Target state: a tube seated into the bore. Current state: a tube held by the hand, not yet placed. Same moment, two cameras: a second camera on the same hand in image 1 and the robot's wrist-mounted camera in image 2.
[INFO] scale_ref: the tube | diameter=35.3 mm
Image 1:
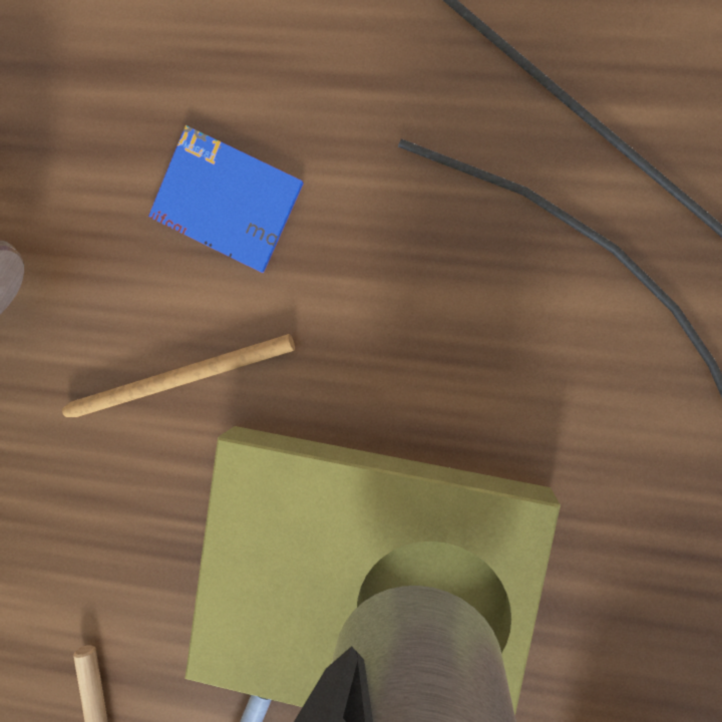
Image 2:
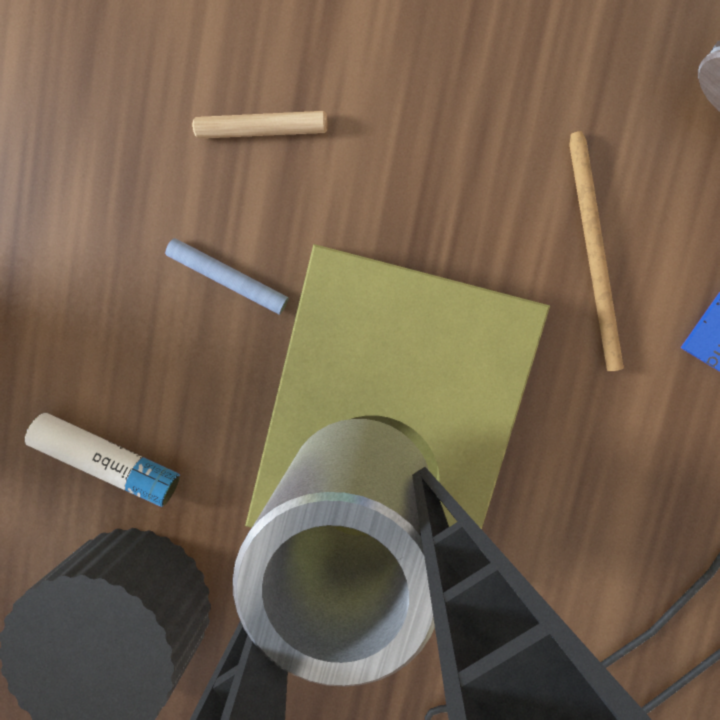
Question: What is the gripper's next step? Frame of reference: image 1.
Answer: Shift the tube 3.0 mm to the right and 2.6 mm nearer to the camera. Then guide it straight in.
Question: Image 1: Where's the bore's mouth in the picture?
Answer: (432, 615)
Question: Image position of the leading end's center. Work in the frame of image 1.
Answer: (417, 665)
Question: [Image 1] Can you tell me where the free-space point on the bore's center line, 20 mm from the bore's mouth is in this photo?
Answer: (432, 667)
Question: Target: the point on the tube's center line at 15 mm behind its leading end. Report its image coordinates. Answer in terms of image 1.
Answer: (416, 715)
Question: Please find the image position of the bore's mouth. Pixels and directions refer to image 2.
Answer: (372, 480)
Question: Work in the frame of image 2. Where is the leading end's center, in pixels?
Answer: (359, 488)
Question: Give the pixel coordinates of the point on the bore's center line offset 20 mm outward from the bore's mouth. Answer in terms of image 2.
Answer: (368, 507)
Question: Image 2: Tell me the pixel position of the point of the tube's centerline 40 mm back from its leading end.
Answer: (340, 569)
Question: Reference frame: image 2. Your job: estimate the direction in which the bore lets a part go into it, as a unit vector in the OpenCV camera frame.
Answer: [0.08, -0.14, 0.99]
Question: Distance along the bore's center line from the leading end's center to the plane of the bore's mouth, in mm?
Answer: 15.8 mm
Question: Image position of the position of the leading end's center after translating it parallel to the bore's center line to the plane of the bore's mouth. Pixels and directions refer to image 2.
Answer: (364, 468)
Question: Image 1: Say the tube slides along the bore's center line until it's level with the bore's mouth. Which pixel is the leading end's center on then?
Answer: (419, 624)
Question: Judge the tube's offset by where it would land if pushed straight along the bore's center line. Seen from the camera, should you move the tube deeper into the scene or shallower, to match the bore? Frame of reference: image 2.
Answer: Deeper
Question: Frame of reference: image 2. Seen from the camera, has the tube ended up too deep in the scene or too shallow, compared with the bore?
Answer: Too shallow
